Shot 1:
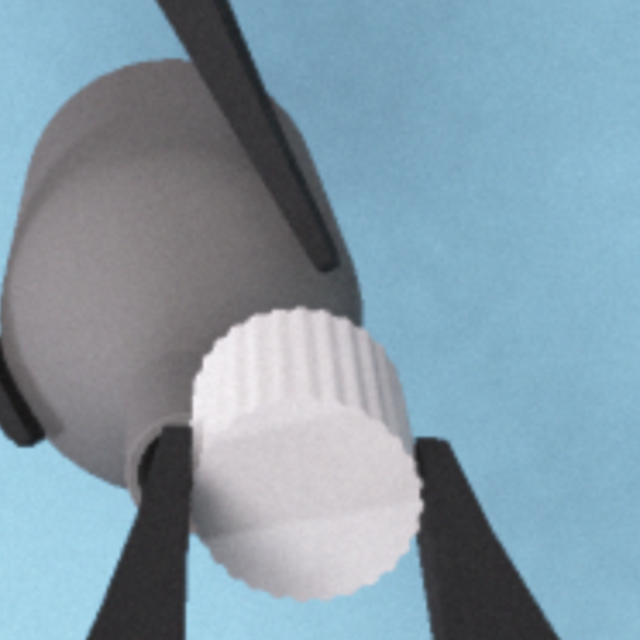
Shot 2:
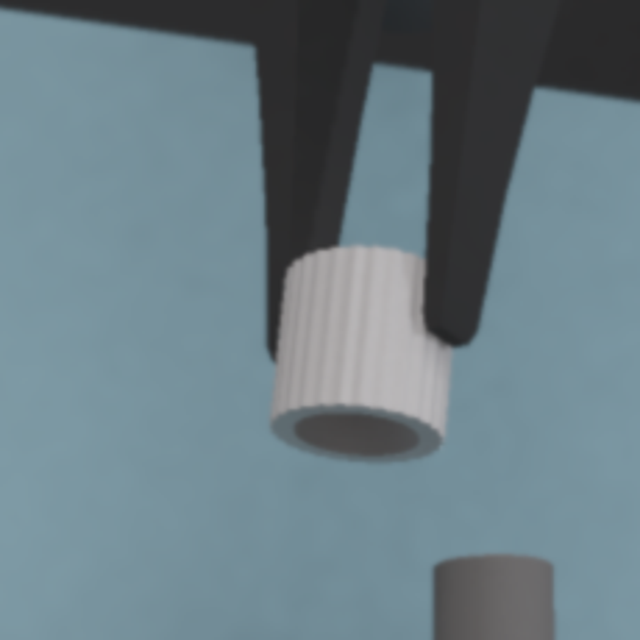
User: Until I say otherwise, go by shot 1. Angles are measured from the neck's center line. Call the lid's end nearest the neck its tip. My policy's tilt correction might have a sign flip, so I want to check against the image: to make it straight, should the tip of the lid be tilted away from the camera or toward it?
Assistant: The tip should be tilted away from the camera.
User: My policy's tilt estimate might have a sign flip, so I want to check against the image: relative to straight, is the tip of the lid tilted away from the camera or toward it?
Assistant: The tip is tilted toward the camera.
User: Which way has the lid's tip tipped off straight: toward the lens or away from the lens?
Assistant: Toward the lens, by 5.0°.
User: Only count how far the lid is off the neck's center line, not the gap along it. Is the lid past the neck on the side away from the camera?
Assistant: No
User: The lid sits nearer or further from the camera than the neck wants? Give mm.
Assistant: Nearer, 11.0 mm.
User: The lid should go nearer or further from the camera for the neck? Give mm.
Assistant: Further, 11.0 mm.
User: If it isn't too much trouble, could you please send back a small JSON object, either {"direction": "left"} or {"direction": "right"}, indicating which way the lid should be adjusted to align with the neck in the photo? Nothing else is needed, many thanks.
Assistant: {"direction": "left"}
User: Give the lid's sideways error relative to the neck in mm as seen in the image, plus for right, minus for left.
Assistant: +10.3 mm
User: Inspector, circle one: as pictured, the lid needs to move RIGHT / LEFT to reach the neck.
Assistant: Left
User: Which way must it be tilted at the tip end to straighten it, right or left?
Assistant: left
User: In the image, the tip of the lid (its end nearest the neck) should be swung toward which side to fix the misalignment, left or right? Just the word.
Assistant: left
